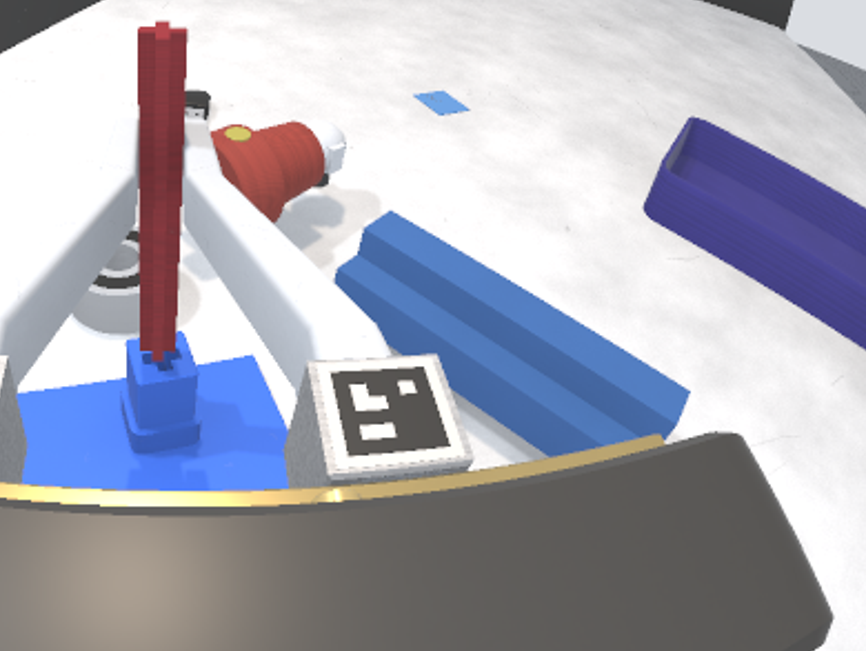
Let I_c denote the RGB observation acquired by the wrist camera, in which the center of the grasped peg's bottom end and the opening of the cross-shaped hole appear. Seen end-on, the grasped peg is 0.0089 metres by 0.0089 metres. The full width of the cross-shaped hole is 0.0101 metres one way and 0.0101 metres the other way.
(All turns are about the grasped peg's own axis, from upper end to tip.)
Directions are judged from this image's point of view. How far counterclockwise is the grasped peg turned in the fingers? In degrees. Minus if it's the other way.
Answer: 0
